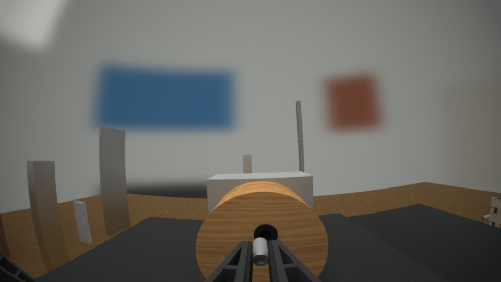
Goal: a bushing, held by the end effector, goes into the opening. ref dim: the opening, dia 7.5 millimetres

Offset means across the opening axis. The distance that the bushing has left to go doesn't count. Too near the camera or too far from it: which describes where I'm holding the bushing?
Too near the camera.
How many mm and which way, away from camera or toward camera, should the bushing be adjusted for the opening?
6 mm away from the camera.
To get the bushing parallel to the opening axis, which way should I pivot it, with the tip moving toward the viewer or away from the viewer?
Away
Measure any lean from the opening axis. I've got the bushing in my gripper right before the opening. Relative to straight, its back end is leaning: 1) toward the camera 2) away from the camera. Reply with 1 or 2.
2
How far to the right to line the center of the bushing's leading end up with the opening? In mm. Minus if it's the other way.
+3
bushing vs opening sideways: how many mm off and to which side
3 mm, left
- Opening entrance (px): (265, 235)
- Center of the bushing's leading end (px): (260, 243)
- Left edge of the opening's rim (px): (259, 236)
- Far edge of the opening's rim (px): (266, 241)
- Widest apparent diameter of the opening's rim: 13 px
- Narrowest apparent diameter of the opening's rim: 11 px
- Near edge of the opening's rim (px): (265, 230)
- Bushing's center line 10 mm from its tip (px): (260, 254)
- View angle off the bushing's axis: 31 degrees
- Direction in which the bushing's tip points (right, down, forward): [0.03, -0.04, 1.00]
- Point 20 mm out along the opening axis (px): (267, 250)
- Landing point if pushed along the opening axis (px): (259, 227)
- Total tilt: 6 degrees
